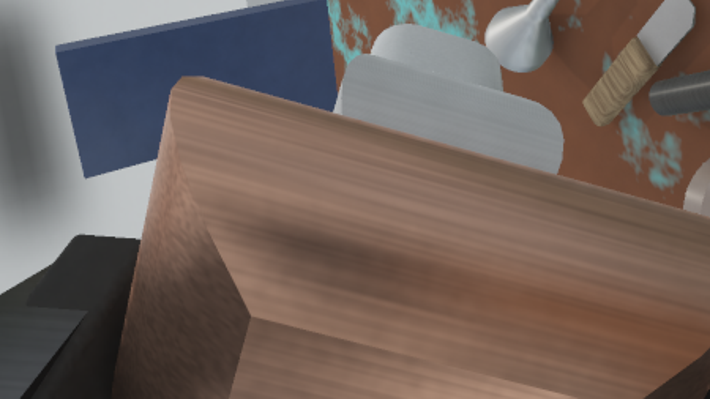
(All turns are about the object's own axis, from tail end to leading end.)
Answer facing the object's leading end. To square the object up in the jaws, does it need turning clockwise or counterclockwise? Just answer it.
Clockwise
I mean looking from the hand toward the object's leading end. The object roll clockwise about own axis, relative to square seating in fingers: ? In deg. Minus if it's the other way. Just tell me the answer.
12
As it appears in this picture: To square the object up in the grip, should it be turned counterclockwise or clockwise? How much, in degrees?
Counterclockwise, 12°
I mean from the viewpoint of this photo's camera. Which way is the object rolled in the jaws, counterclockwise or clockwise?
Clockwise
